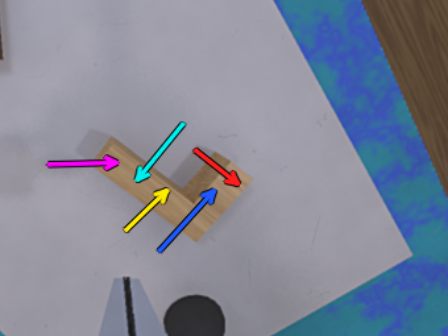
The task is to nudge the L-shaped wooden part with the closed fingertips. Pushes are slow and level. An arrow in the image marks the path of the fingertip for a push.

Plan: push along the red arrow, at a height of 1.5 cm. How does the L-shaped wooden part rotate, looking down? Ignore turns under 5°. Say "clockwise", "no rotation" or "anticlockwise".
clockwise
